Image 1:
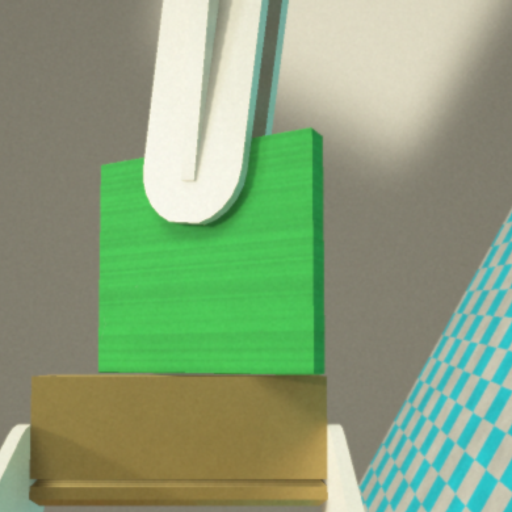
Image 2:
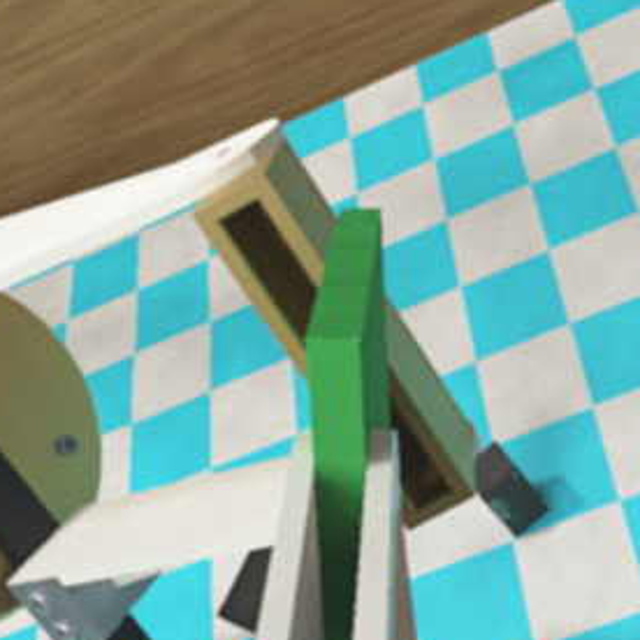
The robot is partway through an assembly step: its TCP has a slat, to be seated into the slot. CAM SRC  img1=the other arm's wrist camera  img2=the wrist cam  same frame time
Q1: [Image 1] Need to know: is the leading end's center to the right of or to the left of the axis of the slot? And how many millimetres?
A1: 4.3 mm right
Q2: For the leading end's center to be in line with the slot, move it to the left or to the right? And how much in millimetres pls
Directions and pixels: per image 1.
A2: 4.3 mm left
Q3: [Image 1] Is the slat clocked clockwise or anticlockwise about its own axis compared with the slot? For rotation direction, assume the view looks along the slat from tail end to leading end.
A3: clockwise
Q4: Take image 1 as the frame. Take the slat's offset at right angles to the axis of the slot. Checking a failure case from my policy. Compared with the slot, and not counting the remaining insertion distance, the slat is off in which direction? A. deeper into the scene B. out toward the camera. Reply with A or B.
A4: A
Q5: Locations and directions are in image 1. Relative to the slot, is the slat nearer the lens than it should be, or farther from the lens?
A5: Farther
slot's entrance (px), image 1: (181, 375)
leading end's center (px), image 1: (203, 373)
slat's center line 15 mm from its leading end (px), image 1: (203, 297)
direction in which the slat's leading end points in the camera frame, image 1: [0.00, 1.00, -0.07]
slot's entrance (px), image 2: (339, 362)
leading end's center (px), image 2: (368, 380)
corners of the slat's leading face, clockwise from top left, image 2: (340, 208), (381, 207), (394, 536), (357, 537)
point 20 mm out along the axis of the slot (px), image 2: (327, 428)
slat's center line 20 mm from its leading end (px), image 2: (360, 449)
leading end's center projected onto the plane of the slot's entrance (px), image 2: (368, 379)
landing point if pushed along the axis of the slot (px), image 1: (203, 375)
